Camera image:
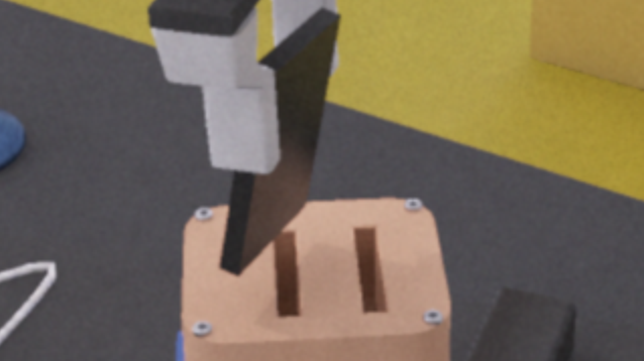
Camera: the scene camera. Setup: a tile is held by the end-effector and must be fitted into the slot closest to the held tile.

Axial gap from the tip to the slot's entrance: 12.1 mm
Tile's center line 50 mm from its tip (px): (290, 83)
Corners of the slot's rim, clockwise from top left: (273, 230), (295, 229), (301, 315), (277, 316)
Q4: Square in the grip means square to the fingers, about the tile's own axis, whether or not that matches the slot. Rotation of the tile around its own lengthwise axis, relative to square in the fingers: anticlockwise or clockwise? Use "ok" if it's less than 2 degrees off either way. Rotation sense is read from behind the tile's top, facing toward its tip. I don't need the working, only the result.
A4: Clockwise
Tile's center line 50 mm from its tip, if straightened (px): (258, 78)
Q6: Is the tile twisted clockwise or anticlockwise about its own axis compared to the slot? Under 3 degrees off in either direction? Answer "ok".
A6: Clockwise
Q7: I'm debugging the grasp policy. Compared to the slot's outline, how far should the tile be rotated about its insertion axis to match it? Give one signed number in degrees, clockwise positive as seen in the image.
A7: -29°
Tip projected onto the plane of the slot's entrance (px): (264, 273)
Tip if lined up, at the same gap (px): (286, 235)
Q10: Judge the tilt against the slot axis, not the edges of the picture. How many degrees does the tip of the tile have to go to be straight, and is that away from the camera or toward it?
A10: 2°, toward the camera
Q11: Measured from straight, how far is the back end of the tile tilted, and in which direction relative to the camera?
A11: 2°, toward the camera
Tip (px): (263, 237)
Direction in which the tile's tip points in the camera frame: [-0.18, 0.87, 0.47]
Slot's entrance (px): (286, 271)
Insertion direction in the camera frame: [-0.01, 0.89, 0.46]
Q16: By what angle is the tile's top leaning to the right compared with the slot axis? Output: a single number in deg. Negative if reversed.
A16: 10
